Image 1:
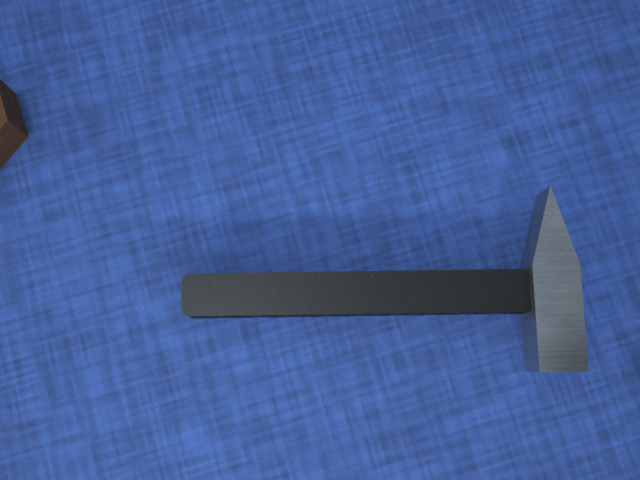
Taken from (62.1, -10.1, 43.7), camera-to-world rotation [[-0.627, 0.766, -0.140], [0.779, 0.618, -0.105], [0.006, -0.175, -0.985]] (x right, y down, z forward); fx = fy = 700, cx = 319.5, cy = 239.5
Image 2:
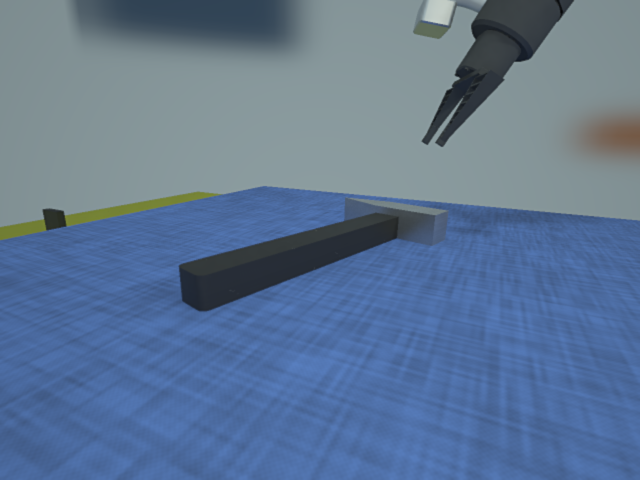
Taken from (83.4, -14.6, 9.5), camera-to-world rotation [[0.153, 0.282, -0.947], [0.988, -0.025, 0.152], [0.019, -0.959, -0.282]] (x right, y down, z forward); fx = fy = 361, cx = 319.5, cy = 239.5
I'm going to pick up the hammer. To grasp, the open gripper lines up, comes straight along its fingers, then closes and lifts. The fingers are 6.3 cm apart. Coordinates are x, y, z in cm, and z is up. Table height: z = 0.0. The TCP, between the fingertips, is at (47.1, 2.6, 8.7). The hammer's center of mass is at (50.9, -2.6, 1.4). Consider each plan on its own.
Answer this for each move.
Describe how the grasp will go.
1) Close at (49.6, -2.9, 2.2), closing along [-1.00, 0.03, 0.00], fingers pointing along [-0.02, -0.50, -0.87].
It slips out of the fingers as they lift.
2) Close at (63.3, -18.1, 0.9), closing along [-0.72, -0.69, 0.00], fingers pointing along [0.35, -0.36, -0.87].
It swings in the fingers, since they grip too far from its center of mass.
